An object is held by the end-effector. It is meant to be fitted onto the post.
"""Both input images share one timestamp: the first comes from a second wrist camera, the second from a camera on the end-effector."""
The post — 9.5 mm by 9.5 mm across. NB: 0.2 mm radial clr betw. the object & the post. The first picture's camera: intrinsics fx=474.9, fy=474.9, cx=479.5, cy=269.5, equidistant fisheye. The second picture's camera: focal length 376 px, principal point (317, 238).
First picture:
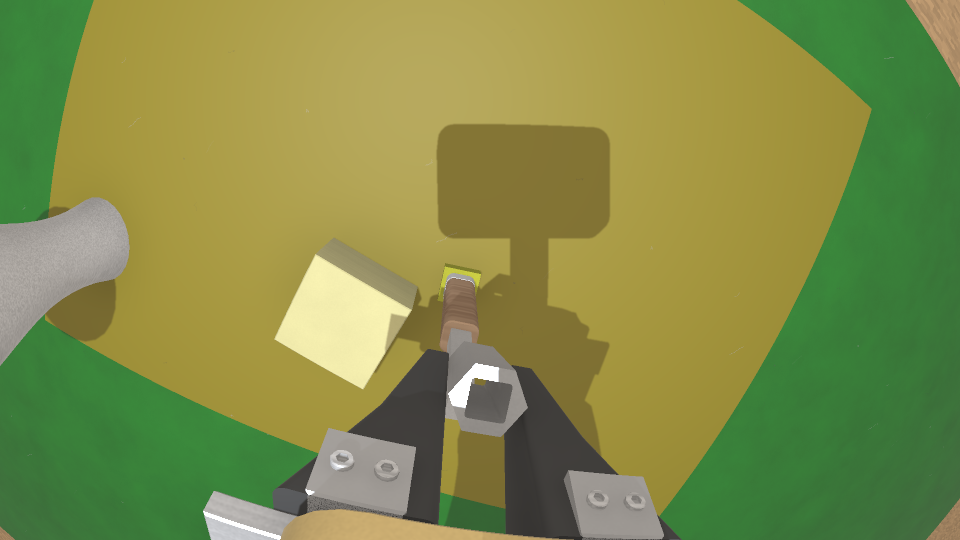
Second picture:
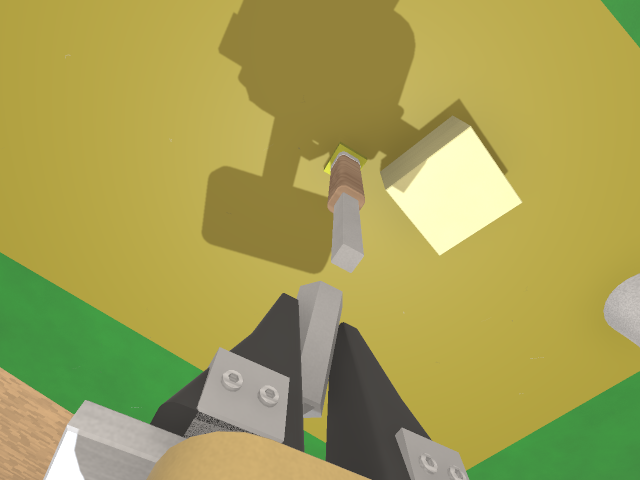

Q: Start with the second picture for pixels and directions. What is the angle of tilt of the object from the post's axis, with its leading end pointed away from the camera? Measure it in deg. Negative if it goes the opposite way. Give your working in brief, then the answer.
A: Leading end at (321, 295)
30 mm back along its center line: (304, 365)
If it were straight, that would be at (317, 350)
The difference has a component of 19.7 px away from the camera
At about 2.29 px/mm, that's 19.7 / 2.29 = 8.6 mm
Its rear end leans asin(8.6 / 30) = 17° that way, so its leading end points towards the camera
Answer: -17
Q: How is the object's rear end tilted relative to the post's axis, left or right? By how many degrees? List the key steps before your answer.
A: Leading end at (321, 295)
30 mm back along its center line: (304, 365)
If it were straight, that would be at (317, 350)
The difference has a component of 12.8 px left
At about 3.03 px/mm, that's 12.8 / 3.03 = 4.2 mm
Its rear end leans asin(4.2 / 30) = 8° that way, so its leading end points right
Answer: 8 degrees left
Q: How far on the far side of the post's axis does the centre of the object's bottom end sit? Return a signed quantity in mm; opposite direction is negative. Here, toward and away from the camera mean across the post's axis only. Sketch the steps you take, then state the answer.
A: The second picture: leading end at (321, 295), post at (347, 258)
The first picture: leading end at (473, 368), post at (459, 409)
Let g be the gap along the axis, d the offset away from the second picture's camera, and s the offset to the right in the second picture
s ≈ -9.3 mm
In the second picture it looks 14.5 mm out along the axis: 0.49 g + 0.87 d + 0.06 s = 14.5
In the first picture it looks -13.2 mm out along the axis: 0.55 g - 0.8 d + 0.24 s = -13.2
Solving: g = 2.9 mm, d = 15.7 mm
Answer: +15.7
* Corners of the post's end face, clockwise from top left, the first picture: (449, 395), (476, 400), (470, 422), (443, 417)
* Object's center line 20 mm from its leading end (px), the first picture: (478, 380)
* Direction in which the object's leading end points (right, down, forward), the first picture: [-0.10, 0.03, 0.99]
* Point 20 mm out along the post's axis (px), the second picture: (348, 288)
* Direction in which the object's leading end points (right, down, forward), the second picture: [0.20, -0.67, 0.71]
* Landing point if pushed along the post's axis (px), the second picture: (322, 291)
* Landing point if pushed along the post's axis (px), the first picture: (472, 364)
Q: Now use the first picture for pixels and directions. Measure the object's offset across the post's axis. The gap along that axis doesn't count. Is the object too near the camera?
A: Yes
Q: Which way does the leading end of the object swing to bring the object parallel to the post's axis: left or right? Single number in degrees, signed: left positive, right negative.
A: -3
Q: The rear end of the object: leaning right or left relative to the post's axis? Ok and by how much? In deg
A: 3 degrees right
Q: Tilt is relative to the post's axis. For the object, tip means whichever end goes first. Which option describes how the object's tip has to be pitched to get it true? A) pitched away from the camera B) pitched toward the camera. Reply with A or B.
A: B
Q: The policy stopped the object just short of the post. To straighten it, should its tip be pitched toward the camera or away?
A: Its tip should be pitched toward the camera.
